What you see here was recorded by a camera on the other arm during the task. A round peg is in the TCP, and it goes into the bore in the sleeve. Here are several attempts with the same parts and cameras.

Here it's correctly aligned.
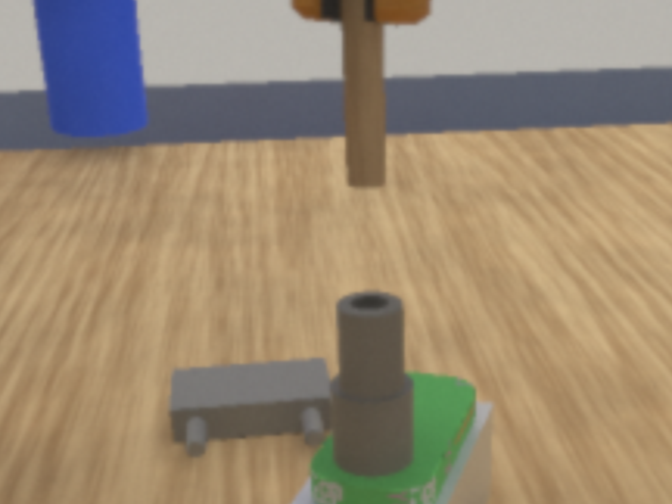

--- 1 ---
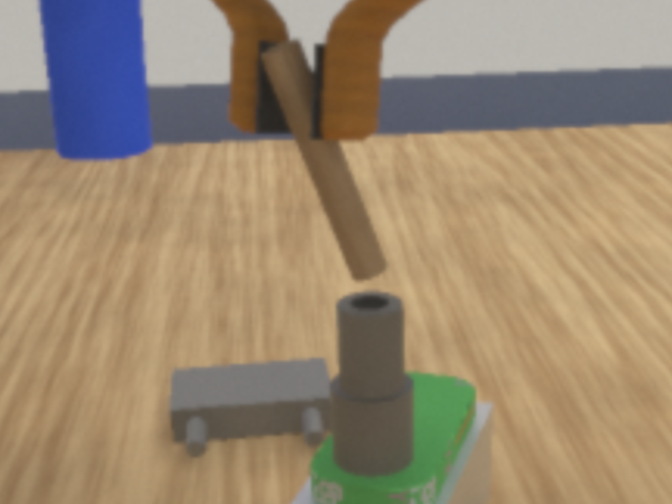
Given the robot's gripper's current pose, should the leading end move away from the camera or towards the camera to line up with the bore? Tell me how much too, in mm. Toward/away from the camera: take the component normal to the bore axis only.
1.3 mm towards
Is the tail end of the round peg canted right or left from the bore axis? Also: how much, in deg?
19.2 degrees left
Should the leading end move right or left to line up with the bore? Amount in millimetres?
0.2 mm left

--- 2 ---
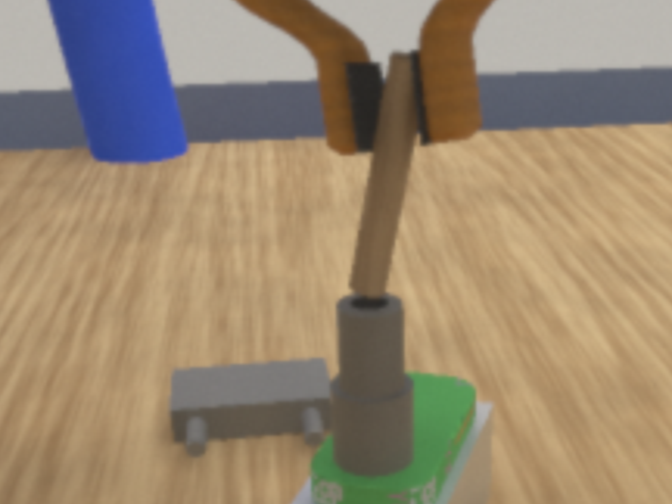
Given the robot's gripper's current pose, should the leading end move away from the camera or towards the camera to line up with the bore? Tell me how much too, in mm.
2.5 mm towards
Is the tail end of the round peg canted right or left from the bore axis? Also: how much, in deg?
11.2 degrees right
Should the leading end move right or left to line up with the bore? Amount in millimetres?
0.5 mm right

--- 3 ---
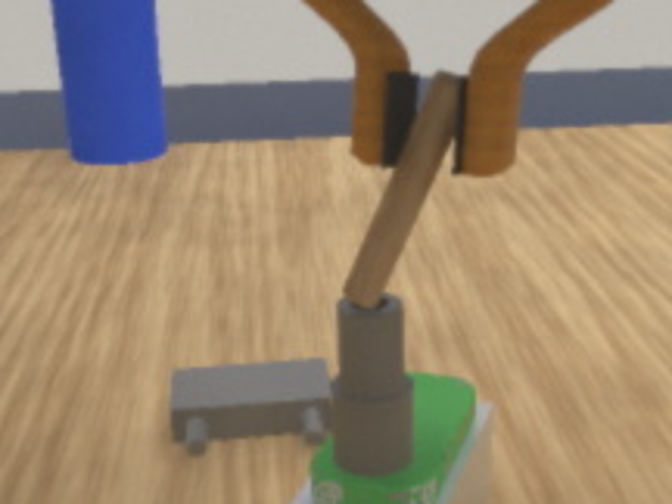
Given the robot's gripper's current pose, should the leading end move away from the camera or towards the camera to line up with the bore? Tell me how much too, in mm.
3.9 mm away
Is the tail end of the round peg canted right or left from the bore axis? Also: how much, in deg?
22.1 degrees right
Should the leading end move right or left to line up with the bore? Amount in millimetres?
1.8 mm right

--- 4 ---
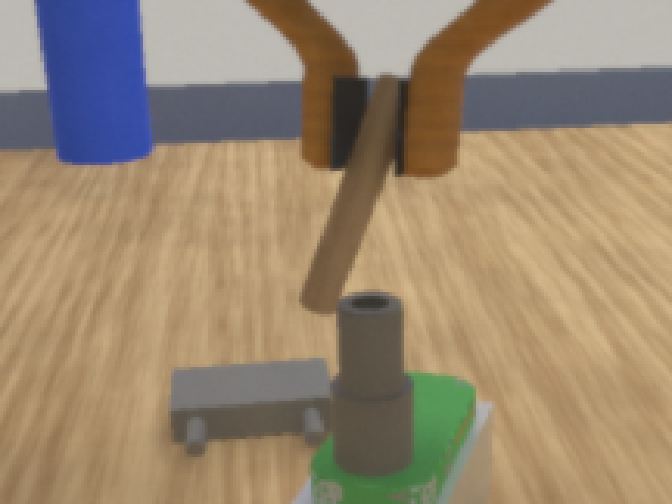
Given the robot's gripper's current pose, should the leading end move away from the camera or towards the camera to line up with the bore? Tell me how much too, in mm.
4.4 mm away
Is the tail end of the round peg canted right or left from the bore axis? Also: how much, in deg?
20.9 degrees right
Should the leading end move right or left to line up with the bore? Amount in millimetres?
10.7 mm right

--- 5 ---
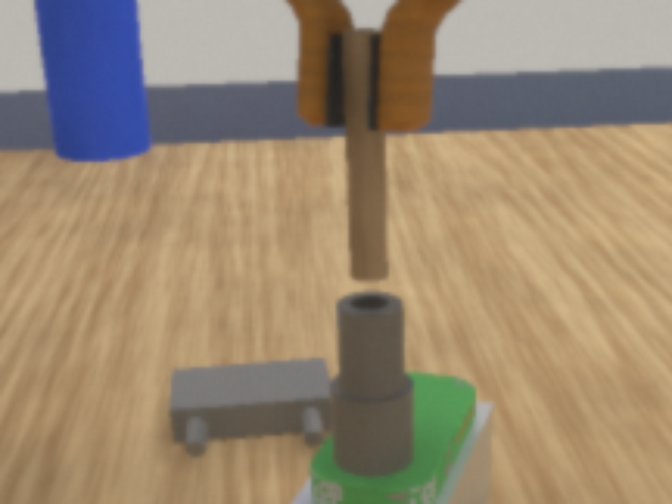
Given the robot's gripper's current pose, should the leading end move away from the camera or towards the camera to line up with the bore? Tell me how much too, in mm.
0.0 mm
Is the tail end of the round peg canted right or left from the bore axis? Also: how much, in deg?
0.0 degrees
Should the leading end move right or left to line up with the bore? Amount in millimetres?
0.0 mm

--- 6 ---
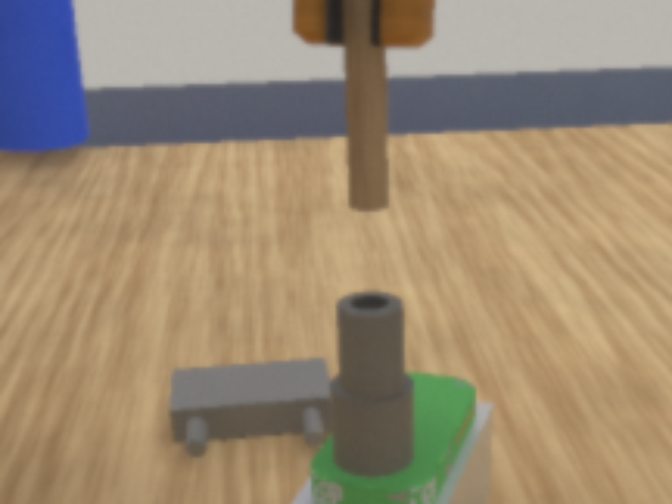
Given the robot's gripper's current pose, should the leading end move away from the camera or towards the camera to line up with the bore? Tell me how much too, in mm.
2.2 mm away
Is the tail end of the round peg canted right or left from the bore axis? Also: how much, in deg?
0.0 degrees
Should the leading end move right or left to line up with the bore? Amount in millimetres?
0.3 mm left

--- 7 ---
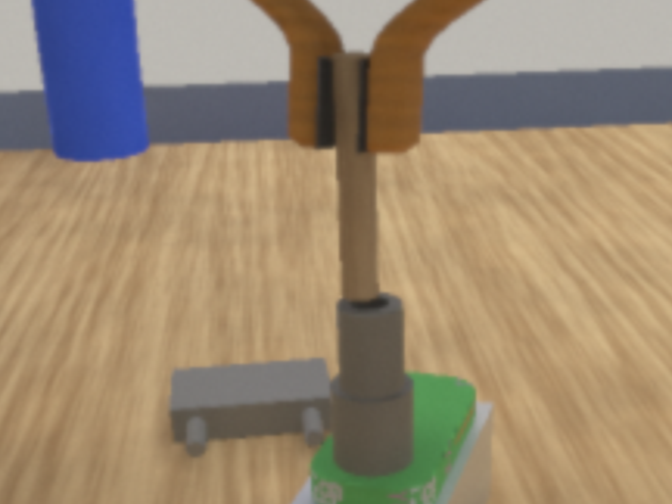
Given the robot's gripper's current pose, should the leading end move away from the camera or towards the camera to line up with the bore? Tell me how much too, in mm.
0.7 mm towards
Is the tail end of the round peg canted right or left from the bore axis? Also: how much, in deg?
0.0 degrees
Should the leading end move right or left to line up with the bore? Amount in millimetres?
1.9 mm right
